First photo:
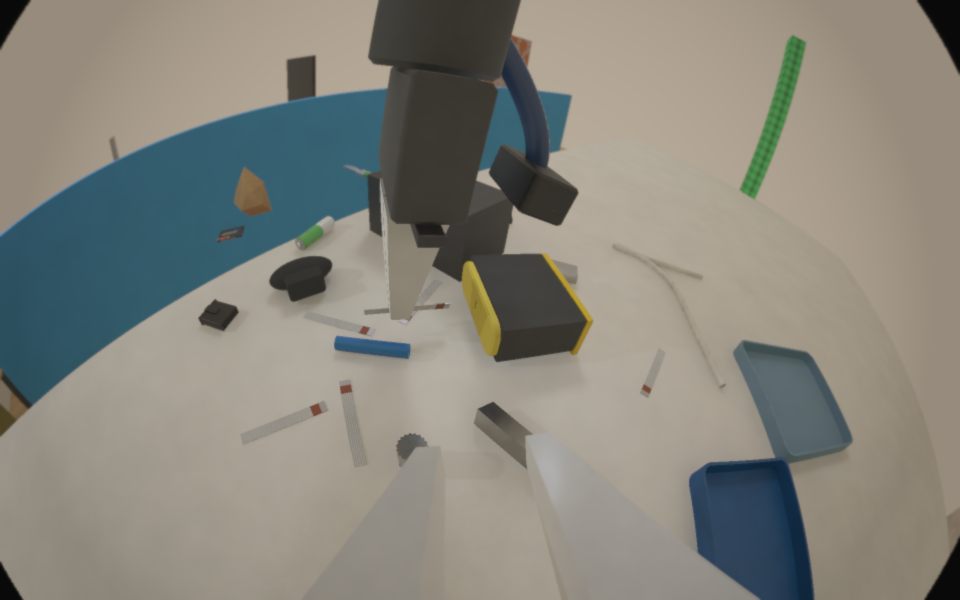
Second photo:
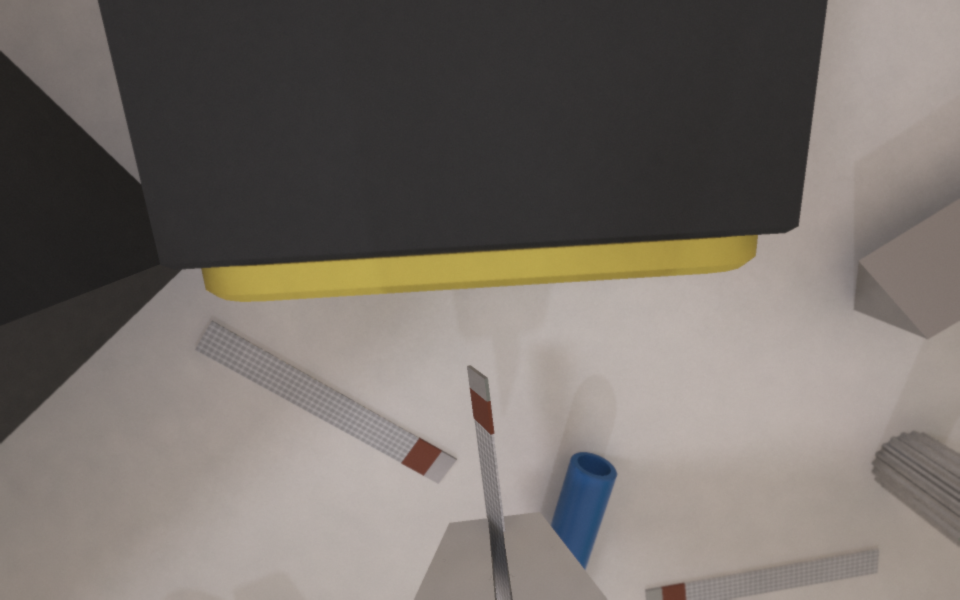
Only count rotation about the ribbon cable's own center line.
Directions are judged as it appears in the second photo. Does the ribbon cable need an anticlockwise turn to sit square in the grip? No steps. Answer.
No
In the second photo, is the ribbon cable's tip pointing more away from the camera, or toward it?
Toward
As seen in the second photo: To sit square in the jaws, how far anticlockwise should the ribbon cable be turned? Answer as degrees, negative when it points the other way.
-21
